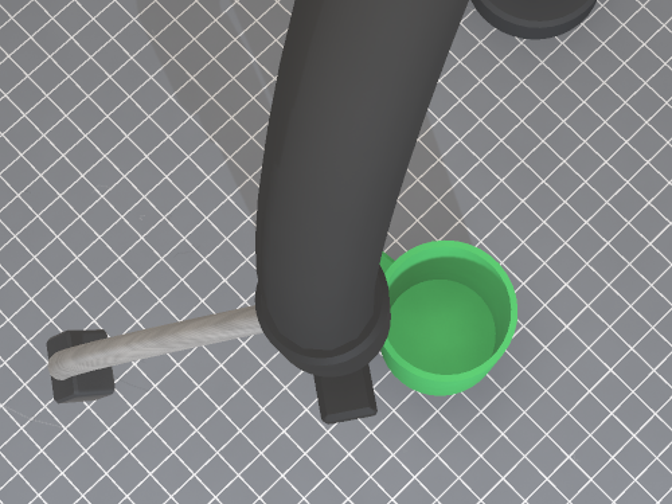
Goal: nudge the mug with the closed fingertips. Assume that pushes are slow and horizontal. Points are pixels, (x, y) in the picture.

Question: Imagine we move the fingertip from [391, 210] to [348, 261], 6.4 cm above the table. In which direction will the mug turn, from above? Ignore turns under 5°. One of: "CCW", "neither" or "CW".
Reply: CCW
